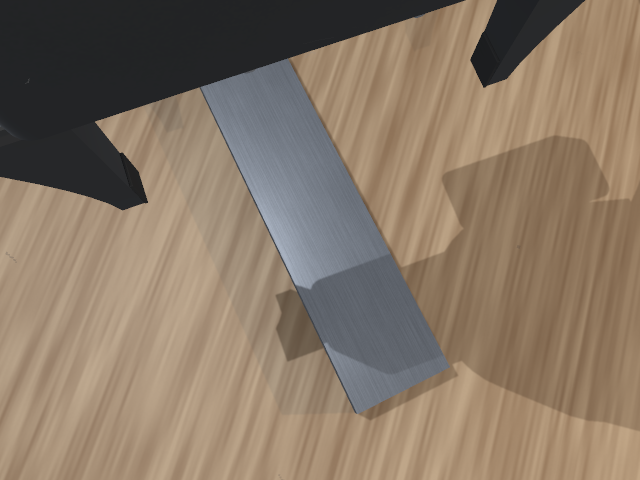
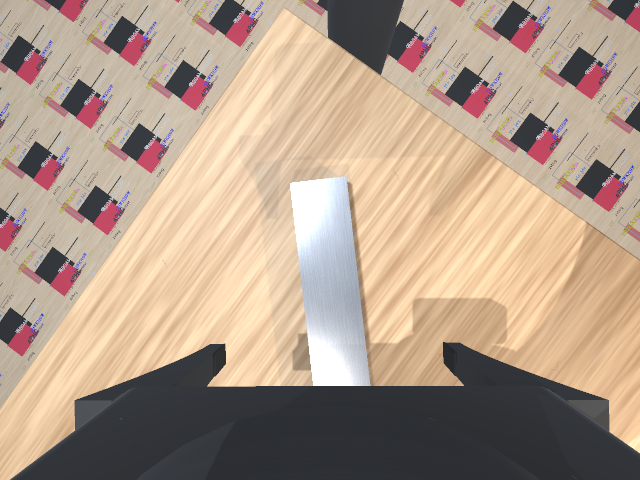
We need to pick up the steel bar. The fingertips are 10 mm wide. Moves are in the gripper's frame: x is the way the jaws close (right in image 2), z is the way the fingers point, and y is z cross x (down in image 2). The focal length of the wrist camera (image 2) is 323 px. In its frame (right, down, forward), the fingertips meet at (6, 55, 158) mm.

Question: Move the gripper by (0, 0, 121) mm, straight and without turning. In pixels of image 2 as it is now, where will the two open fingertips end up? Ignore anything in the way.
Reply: (271, 303) and (394, 302)

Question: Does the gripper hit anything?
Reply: Yes

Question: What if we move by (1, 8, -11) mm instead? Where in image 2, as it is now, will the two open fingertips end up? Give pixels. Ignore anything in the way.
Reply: (220, 380) and (454, 380)

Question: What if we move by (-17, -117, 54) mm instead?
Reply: (224, 148) and (385, 143)

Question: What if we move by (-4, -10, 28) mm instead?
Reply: (233, 318) and (418, 317)

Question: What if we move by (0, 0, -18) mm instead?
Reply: (212, 368) and (457, 367)

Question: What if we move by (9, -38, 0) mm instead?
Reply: (242, 276) and (461, 273)

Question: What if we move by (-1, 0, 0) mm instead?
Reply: (222, 353) and (439, 352)

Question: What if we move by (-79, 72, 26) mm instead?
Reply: (109, 461) and (289, 462)
